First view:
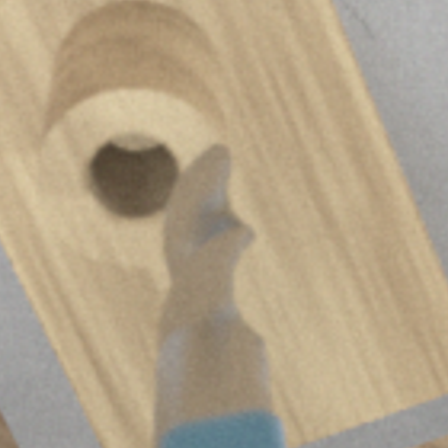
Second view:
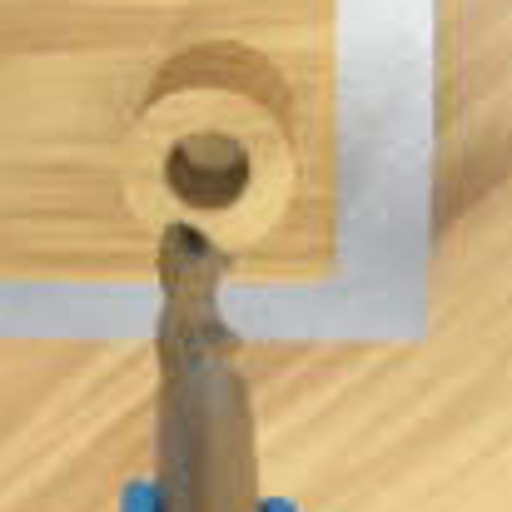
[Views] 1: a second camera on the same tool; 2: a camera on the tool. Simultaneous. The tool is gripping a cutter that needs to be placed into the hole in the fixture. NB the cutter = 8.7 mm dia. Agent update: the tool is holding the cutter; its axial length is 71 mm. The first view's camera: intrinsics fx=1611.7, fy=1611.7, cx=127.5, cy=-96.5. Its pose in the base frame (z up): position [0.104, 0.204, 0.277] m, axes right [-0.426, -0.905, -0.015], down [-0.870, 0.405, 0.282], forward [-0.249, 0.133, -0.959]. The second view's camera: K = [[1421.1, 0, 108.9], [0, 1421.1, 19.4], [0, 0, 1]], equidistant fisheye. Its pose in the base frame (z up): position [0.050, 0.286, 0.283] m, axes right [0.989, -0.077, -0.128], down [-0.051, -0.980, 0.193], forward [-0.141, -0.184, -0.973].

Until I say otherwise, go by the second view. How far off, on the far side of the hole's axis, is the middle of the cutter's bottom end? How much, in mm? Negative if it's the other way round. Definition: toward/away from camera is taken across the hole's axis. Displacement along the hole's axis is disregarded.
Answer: 7.8
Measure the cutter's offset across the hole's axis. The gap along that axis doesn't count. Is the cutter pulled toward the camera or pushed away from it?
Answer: pushed
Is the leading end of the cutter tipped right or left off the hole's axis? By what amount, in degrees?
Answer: Left, 5 degrees
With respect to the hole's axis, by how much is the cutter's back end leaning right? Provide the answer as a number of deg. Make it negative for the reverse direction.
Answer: 5
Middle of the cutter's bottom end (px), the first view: [208, 182]
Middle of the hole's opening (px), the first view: [133, 179]
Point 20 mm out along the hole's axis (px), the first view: [131, 276]
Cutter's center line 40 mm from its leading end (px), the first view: [212, 373]
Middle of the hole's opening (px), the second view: [206, 172]
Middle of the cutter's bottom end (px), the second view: [195, 247]
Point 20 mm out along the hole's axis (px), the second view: [194, 229]
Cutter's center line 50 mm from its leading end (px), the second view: [204, 457]
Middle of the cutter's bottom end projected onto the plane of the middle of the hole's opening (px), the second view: [197, 234]
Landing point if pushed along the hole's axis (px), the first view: [207, 163]
